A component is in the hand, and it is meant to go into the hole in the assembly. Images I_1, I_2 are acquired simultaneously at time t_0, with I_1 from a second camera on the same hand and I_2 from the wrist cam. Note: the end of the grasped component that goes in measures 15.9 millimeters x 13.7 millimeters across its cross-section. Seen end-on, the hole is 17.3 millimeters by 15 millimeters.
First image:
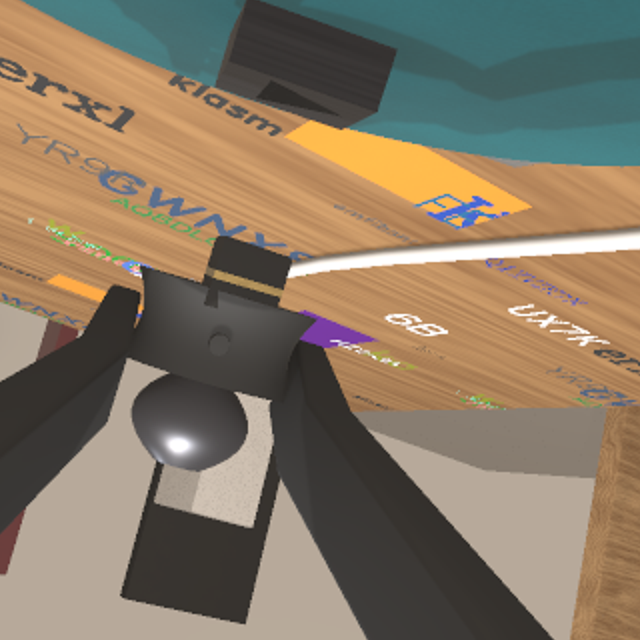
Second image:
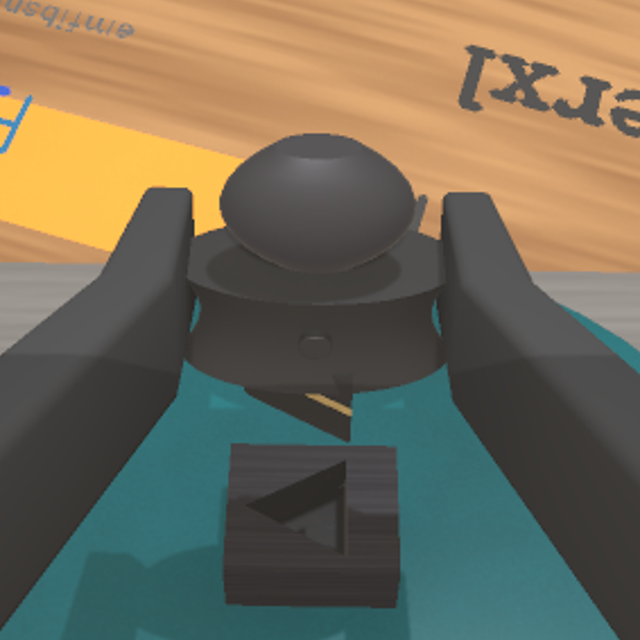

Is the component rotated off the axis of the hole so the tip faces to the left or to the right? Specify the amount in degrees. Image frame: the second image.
0°

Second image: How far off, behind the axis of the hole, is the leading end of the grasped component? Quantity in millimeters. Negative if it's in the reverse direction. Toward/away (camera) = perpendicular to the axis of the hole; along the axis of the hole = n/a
0.0

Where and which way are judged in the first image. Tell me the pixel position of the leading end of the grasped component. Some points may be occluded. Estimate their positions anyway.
(245, 243)

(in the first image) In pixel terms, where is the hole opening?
(290, 98)

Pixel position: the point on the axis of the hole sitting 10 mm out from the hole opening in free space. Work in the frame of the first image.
(272, 155)

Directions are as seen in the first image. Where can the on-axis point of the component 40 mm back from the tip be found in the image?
(180, 452)

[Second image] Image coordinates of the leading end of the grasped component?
(314, 396)

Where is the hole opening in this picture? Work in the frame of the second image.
(312, 506)

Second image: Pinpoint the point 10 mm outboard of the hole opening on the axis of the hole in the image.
(313, 467)

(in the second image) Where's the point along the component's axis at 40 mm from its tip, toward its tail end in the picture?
(318, 162)

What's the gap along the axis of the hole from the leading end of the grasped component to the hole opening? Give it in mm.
25.9 mm

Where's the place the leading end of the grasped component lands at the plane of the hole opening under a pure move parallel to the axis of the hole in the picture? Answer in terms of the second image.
(312, 506)

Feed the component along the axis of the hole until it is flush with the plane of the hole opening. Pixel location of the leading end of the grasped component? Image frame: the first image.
(290, 98)
